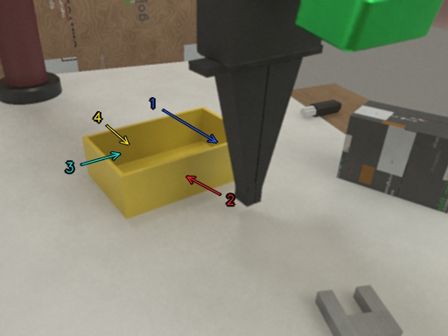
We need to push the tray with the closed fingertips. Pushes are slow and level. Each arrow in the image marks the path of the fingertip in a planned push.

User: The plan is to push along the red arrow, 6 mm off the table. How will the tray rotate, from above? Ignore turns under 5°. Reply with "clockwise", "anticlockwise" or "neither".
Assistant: neither
